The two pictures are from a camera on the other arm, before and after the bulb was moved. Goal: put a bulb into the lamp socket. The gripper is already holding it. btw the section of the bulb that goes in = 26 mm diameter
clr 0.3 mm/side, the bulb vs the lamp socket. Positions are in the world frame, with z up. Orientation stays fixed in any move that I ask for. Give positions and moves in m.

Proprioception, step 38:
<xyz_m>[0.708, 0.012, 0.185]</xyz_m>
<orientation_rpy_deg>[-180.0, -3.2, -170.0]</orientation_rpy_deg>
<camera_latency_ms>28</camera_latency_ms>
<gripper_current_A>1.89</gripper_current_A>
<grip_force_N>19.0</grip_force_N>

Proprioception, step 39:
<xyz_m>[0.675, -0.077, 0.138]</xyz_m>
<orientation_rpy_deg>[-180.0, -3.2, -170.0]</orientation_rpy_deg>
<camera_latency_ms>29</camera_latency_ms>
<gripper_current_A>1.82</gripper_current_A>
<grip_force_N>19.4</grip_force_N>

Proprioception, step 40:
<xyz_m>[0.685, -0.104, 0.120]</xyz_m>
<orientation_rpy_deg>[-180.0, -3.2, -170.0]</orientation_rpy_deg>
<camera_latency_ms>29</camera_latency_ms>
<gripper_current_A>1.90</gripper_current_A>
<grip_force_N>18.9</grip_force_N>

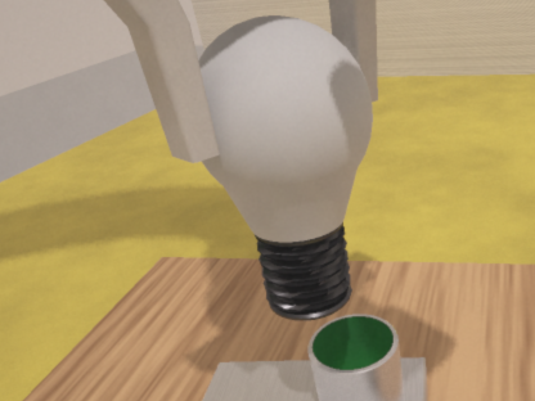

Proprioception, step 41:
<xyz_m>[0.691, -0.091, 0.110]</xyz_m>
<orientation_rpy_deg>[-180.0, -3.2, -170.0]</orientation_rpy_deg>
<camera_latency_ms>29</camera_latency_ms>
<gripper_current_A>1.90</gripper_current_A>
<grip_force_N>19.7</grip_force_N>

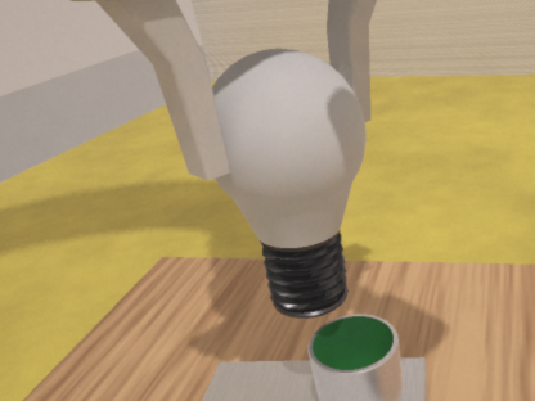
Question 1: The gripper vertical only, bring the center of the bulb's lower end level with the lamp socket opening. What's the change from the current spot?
[0.000, 0.000, -0.009]
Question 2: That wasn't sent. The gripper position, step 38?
[0.708, 0.012, 0.185]
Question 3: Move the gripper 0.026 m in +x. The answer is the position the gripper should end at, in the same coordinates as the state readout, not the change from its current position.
[0.717, -0.091, 0.110]
